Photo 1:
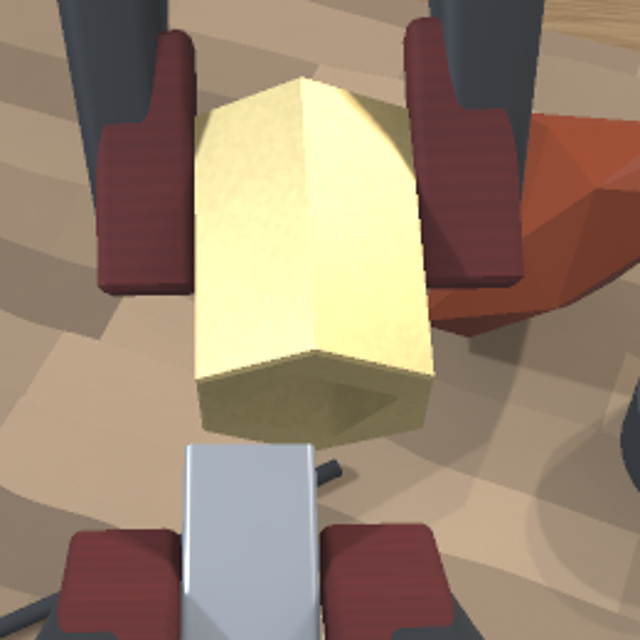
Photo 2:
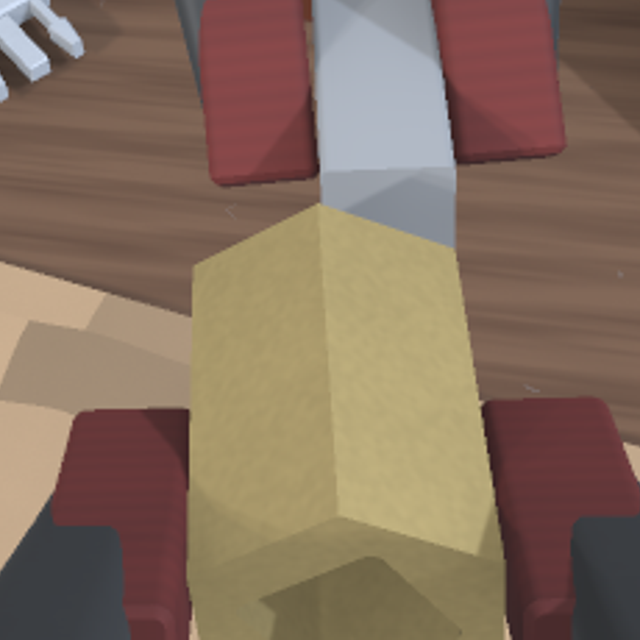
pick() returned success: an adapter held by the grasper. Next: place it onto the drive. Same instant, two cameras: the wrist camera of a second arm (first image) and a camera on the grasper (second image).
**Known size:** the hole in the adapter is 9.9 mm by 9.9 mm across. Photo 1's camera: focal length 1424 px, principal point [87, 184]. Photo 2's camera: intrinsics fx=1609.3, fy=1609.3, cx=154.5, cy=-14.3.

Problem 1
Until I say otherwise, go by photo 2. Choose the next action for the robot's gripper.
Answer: Tilt the adapter's back end 3 degrees away from the camera, pivoting on its leading end. Turn it 32 degrees clockwise, as seen from its back end. Move the adapter 4.8 mm right and 2.2 mm toward the camera. Then slide it straight on.
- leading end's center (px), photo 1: [312, 406]
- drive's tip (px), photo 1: [251, 470]
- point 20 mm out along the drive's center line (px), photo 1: [250, 244]
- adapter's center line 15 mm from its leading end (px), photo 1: [304, 239]
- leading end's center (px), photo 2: [327, 305]
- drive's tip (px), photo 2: [388, 214]
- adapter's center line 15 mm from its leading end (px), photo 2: [340, 485]
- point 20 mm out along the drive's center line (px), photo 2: [410, 453]
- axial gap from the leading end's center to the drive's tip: 6.2 mm
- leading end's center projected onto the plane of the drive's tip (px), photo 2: [324, 238]
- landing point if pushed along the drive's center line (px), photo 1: [315, 481]

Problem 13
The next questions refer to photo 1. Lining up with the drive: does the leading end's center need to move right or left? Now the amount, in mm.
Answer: 4.8 mm left

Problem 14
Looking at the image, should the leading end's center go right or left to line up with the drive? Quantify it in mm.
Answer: 4.8 mm left
